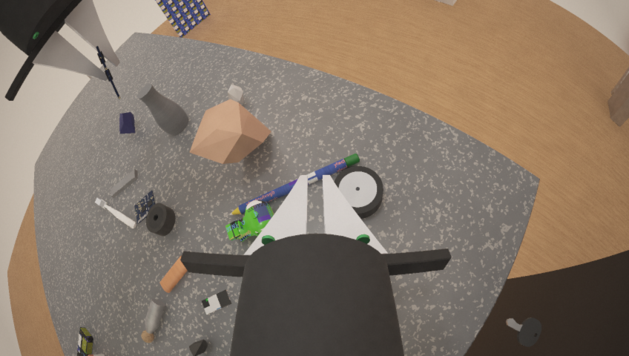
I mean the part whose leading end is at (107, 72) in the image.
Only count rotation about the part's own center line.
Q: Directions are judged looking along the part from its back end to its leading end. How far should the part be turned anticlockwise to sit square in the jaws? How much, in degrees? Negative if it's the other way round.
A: -24
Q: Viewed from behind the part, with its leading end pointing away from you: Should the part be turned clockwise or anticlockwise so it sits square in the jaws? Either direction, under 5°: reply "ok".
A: clockwise
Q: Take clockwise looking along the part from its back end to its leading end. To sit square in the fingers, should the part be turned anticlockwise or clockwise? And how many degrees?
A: clockwise, 24°
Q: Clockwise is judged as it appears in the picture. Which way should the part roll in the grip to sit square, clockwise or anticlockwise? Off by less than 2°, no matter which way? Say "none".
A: anticlockwise
